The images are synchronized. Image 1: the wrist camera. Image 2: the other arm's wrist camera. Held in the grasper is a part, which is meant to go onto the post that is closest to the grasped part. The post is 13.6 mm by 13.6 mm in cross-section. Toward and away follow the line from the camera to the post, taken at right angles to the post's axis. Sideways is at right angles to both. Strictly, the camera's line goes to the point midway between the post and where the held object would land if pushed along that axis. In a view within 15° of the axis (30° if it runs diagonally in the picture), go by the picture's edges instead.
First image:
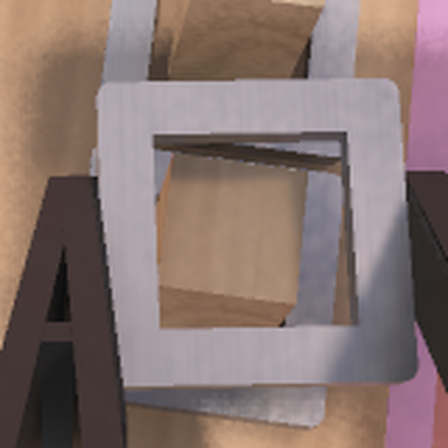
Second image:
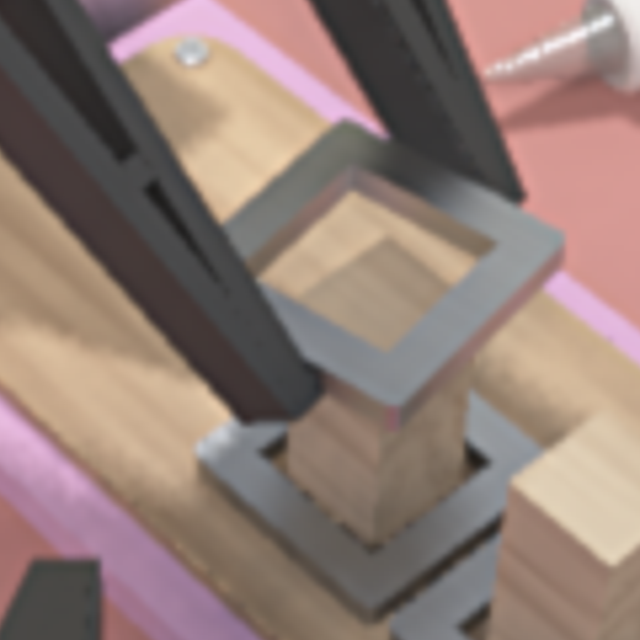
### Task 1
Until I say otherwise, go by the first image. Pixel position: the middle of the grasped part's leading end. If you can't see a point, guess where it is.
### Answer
(249,236)
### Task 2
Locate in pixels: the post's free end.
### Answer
(233,227)
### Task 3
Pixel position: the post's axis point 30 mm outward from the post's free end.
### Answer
(279,142)
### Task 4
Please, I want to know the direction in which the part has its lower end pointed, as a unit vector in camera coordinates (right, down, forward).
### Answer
[-0.01, 0.24, 0.97]
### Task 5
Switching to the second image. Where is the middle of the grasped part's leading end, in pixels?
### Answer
(368,282)
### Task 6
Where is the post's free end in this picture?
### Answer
(386,303)
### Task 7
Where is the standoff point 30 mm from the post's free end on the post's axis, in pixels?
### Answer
(401,91)
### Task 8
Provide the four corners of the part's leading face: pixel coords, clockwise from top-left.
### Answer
(166,302), (343,142), (569,263), (396,437)
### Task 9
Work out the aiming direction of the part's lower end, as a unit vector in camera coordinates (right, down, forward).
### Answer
[0.03, 0.63, 0.78]
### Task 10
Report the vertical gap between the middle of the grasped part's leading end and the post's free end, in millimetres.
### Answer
3
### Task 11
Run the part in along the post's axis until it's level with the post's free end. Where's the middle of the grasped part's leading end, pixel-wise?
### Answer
(367,302)
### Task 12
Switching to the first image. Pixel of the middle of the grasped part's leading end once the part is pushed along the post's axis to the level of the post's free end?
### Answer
(245,243)
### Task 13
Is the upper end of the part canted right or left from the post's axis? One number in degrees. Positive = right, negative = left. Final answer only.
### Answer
1.3
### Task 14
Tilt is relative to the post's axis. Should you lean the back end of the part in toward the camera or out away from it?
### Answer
away
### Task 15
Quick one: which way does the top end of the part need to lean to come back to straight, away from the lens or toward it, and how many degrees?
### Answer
Away from the lens, 2.5°
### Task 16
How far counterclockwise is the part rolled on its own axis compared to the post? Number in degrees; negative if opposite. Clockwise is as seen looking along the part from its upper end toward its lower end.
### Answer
8.9
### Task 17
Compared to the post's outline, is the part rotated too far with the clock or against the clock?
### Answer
against
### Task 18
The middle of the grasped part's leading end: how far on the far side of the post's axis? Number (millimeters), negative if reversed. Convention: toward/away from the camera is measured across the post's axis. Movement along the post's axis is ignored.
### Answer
-1
